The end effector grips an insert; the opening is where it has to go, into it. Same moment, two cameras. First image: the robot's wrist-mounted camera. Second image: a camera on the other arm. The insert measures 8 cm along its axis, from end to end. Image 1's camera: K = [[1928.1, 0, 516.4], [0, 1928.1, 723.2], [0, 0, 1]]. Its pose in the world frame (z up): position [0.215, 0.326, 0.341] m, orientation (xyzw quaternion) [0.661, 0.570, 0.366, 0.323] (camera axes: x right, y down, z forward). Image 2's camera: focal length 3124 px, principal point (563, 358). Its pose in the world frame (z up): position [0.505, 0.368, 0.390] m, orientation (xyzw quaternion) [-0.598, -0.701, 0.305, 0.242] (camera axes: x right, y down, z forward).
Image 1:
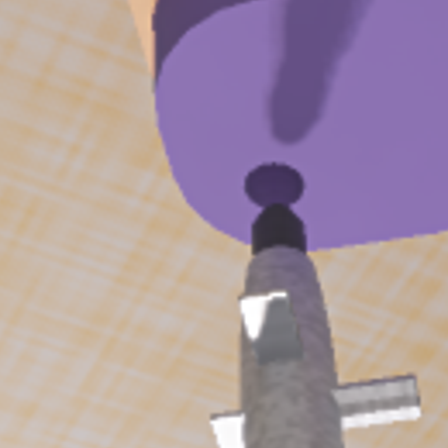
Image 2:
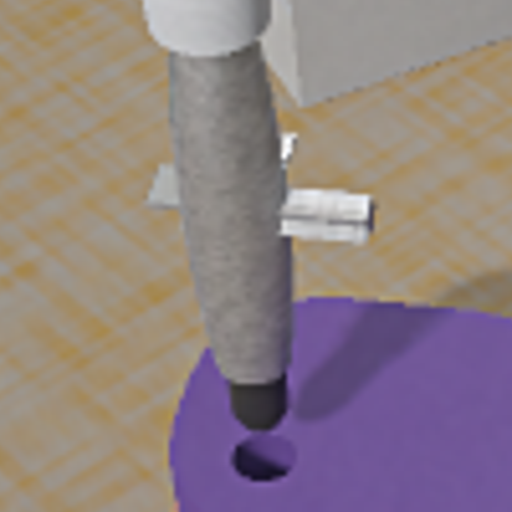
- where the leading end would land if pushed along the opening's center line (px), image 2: (266, 455)
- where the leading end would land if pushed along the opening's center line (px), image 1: (275, 183)
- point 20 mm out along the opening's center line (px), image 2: (241, 277)
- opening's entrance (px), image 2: (264, 457)
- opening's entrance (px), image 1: (274, 186)
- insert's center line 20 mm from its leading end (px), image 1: (289, 386)
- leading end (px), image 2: (262, 419)
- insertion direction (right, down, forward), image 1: [-0.12, -0.84, 0.52]
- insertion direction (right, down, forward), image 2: [0.02, 0.72, 0.70]
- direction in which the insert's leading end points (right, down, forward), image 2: [0.02, 0.72, 0.69]
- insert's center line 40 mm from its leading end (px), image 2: (211, 26)
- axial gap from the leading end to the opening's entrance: 4 mm
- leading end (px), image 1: (277, 217)
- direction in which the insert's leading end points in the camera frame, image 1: [-0.11, -0.84, 0.53]
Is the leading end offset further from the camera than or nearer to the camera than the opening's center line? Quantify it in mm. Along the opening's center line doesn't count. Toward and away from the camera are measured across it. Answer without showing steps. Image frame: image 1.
0 mm
